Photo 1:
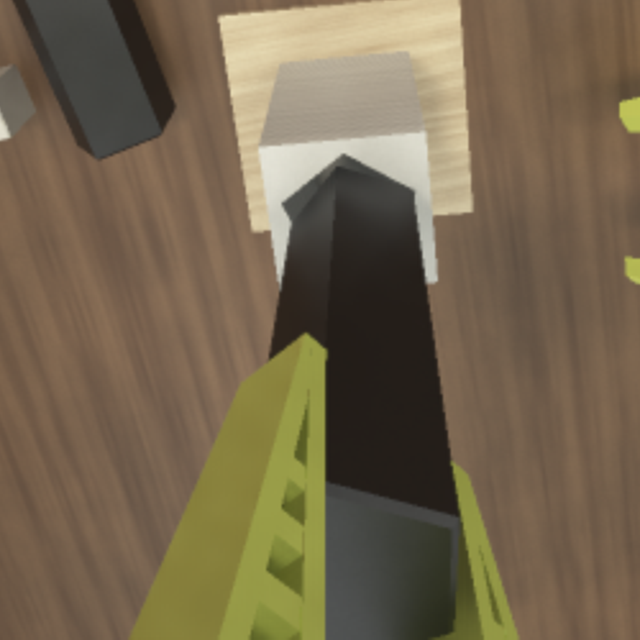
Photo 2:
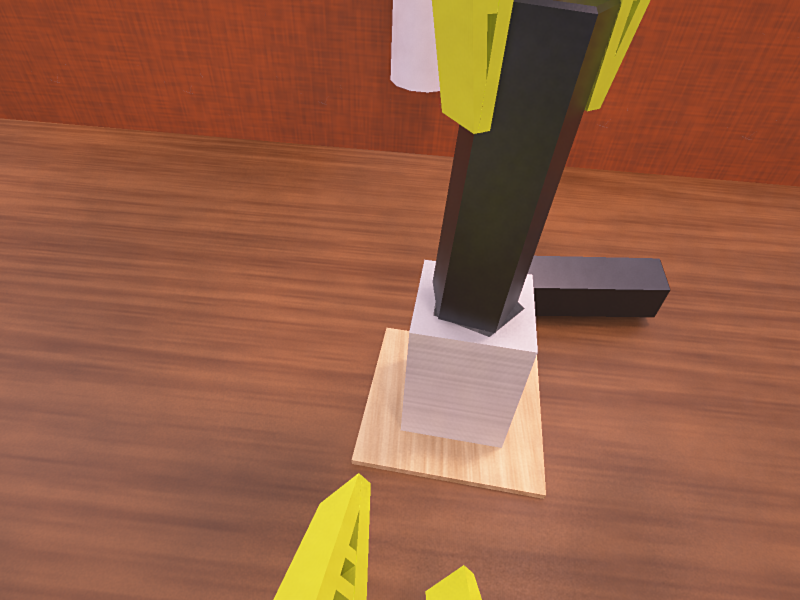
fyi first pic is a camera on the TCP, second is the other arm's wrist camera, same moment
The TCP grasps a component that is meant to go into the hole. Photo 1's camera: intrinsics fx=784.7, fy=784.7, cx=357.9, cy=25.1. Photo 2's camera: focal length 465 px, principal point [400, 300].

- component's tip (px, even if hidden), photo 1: [357, 222]
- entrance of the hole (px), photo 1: [350, 216]
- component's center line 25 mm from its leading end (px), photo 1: [357, 279]
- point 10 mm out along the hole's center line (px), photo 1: [350, 238]
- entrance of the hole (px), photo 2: [475, 301]
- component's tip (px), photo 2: [471, 302]
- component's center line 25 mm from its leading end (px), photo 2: [486, 247]
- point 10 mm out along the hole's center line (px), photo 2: [479, 280]
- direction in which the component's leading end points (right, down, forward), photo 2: [-0.08, 0.73, 0.68]
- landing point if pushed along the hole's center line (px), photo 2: [471, 304]
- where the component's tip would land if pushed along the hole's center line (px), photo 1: [357, 220]
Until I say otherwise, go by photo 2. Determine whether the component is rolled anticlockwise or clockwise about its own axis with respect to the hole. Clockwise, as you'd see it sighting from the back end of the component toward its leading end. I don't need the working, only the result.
anticlockwise
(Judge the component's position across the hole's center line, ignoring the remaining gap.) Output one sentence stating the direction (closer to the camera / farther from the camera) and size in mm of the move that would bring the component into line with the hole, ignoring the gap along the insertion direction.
Move it 2 mm farther from the camera.
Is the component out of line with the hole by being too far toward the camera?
Yes
